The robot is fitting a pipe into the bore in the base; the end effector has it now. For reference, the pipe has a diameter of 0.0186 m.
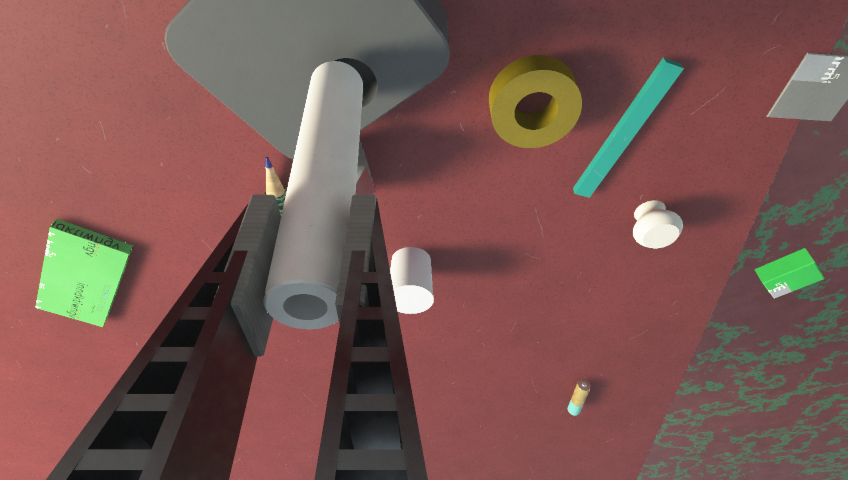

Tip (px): (337, 85)
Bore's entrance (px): (349, 84)
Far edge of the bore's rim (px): (343, 107)
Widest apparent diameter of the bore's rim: 57 px
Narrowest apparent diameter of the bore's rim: 49 px
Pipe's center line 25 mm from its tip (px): (331, 124)
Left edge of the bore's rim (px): (321, 76)
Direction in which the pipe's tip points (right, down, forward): [-0.05, -0.72, 0.70]
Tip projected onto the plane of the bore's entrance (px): (339, 75)
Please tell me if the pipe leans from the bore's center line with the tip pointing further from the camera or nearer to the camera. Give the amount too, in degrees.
0.9° further
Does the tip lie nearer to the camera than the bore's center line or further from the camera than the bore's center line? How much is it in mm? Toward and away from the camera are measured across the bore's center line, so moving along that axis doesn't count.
2.6 mm nearer
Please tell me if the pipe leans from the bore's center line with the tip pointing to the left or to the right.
Left
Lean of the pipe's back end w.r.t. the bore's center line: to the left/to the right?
Right
